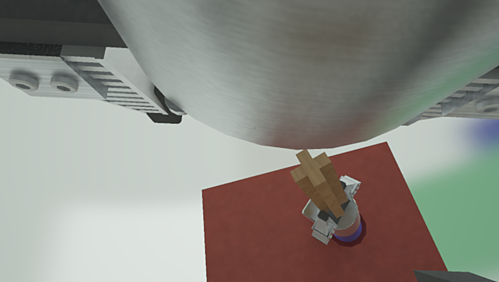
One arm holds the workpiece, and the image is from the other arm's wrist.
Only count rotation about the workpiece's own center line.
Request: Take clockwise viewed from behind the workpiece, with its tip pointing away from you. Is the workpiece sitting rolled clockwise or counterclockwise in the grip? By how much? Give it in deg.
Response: counterclockwise, 31°
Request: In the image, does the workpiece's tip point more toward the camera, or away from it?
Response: toward
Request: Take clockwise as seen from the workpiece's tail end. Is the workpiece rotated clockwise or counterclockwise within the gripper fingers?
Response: counterclockwise
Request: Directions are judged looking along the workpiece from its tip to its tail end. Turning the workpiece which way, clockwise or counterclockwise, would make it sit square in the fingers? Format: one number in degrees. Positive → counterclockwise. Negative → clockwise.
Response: 31
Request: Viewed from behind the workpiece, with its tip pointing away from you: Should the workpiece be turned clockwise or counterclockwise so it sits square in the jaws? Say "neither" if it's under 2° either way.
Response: clockwise
